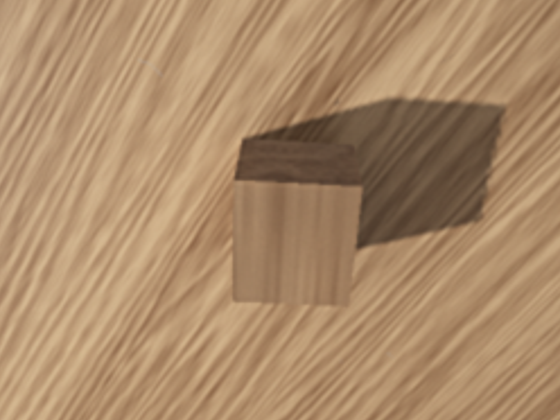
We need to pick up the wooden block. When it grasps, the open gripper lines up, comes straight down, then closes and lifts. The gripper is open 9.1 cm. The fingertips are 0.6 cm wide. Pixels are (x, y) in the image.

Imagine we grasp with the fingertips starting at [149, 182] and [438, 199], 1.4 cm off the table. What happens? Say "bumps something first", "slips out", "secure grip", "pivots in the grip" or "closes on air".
secure grip
